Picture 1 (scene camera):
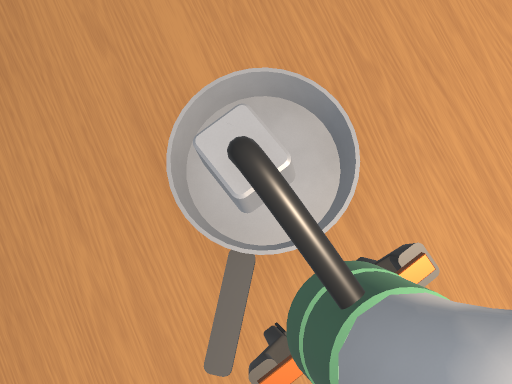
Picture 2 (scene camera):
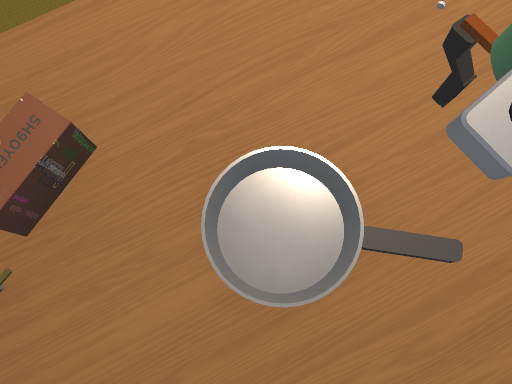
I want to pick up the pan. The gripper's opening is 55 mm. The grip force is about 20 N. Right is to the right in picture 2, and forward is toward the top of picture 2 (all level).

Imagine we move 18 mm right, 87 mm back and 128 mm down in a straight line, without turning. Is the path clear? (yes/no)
yes
